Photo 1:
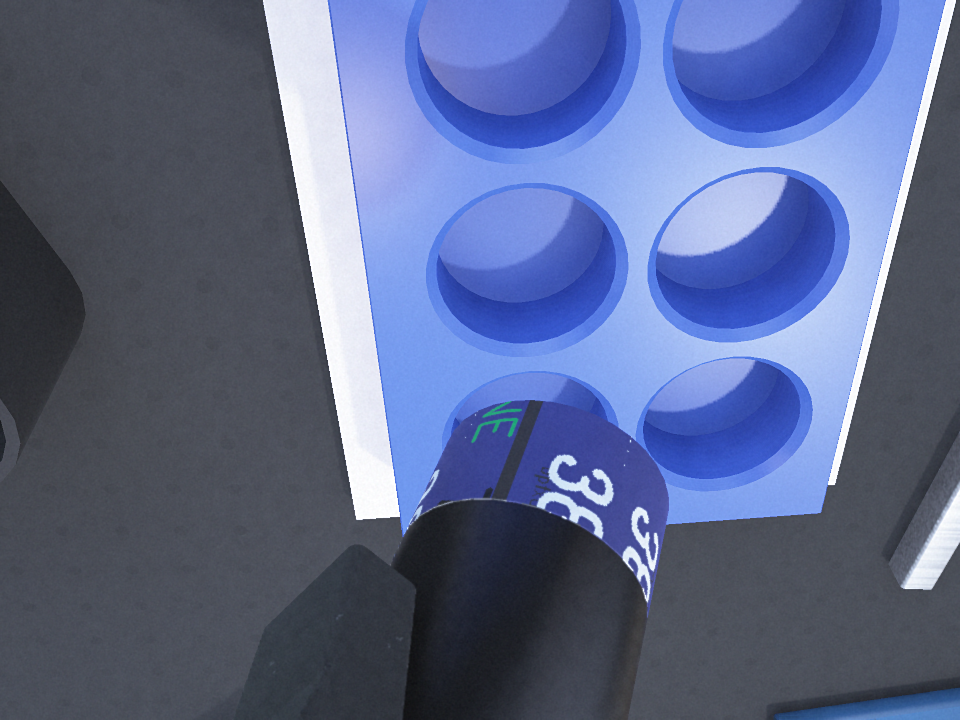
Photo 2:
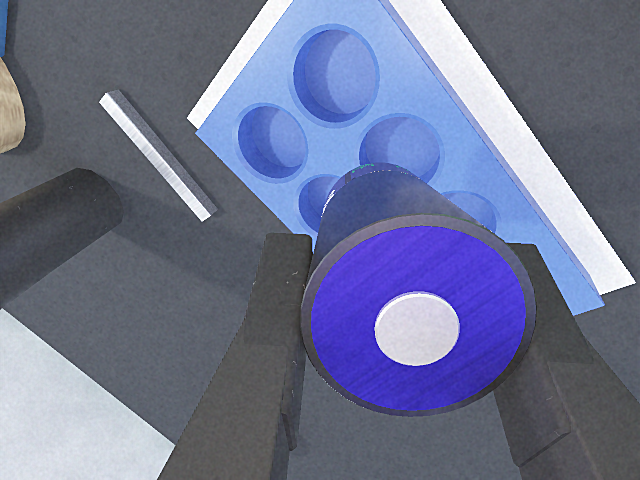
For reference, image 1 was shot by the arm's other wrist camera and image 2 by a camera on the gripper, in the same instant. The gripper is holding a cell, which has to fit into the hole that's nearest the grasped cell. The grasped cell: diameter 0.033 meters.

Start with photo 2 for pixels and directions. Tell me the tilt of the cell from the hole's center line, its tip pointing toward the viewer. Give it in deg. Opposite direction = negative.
-18
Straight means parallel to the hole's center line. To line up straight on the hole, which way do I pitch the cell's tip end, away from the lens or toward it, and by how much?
Toward the lens, 18°
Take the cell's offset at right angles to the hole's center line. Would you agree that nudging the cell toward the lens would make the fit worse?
Yes
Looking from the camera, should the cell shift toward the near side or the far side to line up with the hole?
Far side
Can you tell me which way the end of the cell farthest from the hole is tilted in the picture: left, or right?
Right
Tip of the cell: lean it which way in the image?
Right
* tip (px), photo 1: [553, 486]
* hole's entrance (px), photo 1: [527, 275]
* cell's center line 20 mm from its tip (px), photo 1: [516, 597]
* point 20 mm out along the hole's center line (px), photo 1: [538, 336]
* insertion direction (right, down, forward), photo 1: [-0.06, -0.60, 0.80]
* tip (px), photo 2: [377, 217]
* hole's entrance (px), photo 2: [397, 159]
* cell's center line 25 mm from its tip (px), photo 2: [386, 244]
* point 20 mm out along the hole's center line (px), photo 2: [391, 177]
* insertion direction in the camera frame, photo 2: [0.29, -0.55, 0.79]
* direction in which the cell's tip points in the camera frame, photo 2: [0.06, -0.33, 0.94]
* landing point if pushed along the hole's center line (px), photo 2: [398, 154]
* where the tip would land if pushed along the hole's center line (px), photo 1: [519, 282]
